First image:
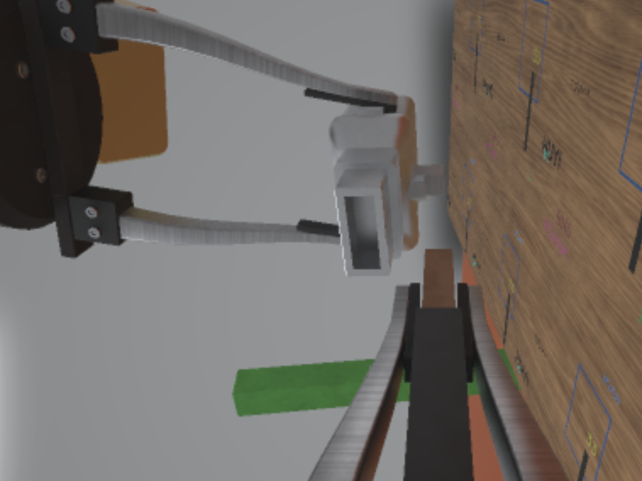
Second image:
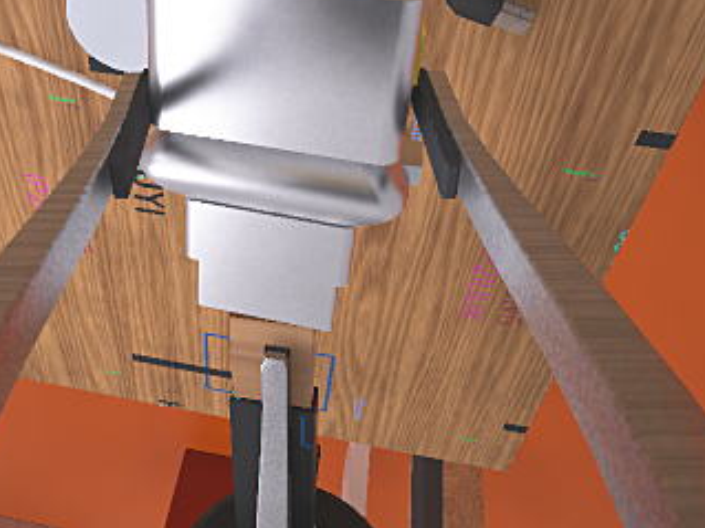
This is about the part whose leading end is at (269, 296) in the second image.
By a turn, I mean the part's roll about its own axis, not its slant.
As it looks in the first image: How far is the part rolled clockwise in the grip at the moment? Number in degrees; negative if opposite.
-12

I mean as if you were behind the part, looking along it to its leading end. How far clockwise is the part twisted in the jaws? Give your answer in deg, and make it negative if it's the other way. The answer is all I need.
12

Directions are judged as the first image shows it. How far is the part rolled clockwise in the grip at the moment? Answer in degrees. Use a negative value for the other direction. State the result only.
-12
